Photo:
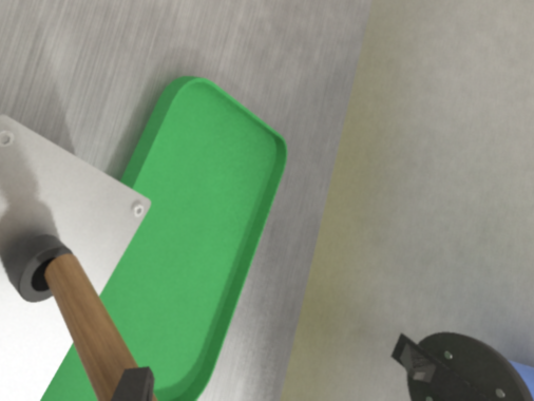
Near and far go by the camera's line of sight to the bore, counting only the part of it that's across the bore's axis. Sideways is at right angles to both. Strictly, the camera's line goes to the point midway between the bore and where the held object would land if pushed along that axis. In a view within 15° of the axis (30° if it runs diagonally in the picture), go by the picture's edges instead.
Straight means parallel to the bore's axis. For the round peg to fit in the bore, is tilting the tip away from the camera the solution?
Yes
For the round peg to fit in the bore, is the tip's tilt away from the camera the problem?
No
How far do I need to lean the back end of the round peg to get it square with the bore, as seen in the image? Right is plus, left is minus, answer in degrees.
10°
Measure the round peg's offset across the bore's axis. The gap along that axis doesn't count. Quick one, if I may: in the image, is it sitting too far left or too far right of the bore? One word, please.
right
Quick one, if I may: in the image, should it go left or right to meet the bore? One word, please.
left
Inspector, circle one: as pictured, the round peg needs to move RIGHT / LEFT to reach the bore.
Left
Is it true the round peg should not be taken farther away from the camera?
No
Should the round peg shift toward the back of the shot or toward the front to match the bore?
Toward the back
